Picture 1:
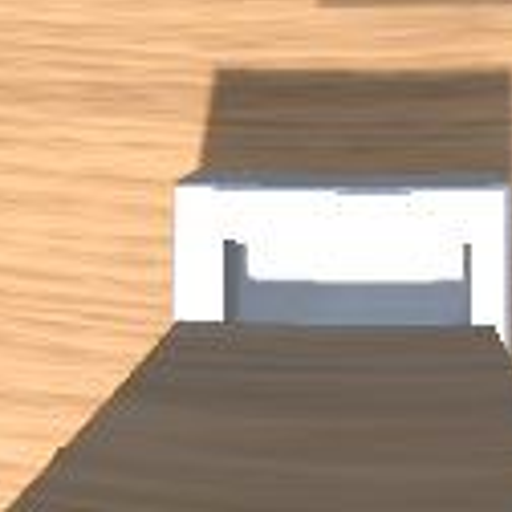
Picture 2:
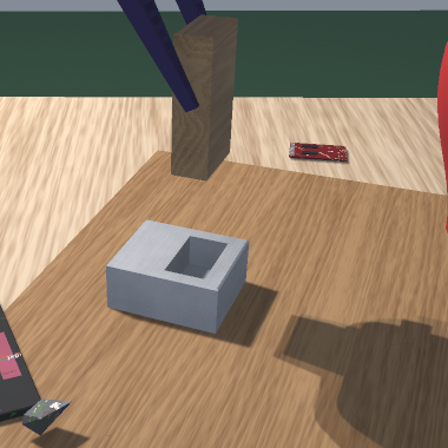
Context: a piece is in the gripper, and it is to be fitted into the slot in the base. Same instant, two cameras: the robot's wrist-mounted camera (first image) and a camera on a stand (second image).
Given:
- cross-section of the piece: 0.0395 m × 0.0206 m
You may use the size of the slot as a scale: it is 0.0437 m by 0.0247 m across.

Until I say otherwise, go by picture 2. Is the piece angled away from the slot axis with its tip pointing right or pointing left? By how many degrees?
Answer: right, 0.2 degrees
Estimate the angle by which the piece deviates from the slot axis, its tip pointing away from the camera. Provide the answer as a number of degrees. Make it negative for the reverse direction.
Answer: -0.2
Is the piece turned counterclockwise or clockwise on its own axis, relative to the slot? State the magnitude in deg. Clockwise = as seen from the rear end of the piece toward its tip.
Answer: 0.0 degrees
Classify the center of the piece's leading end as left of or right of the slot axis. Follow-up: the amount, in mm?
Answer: right, 0.1 mm
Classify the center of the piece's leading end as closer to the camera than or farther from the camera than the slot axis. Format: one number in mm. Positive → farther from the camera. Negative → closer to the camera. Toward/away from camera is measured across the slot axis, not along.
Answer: 0.0
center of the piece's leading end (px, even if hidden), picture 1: x=335, y=396
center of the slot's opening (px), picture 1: x=346, y=308
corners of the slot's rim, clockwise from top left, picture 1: x=224, y=240, x=470, y=242, x=470, y=368, x=223, y=366
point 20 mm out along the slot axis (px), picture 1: x=343, y=331
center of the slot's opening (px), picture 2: x=197, y=256
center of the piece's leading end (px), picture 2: x=201, y=164
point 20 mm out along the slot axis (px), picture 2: x=198, y=227
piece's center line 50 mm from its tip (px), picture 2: x=204, y=75
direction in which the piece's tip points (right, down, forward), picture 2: [0.02, 0.84, 0.54]
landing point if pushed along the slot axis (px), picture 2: x=197, y=256
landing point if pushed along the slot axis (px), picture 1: x=346, y=307
